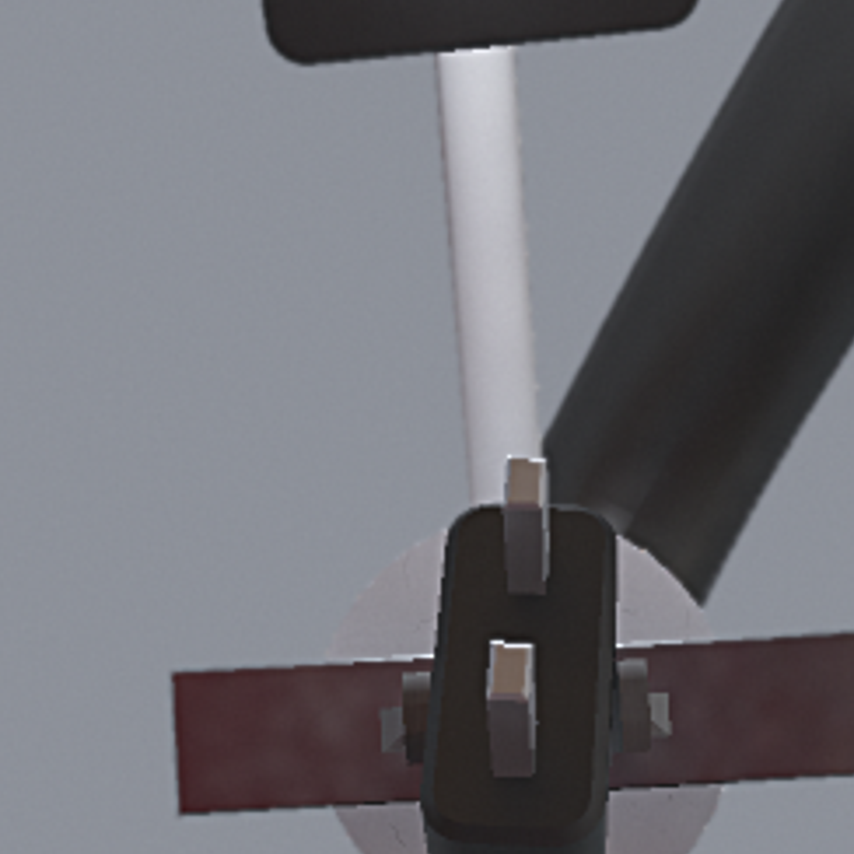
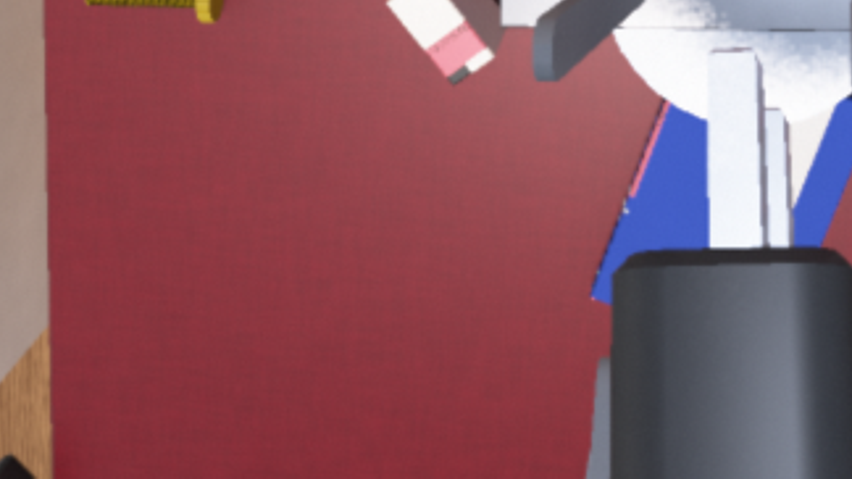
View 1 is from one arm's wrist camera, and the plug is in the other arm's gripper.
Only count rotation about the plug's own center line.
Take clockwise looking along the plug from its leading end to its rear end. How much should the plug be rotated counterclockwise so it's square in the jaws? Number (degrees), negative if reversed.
7
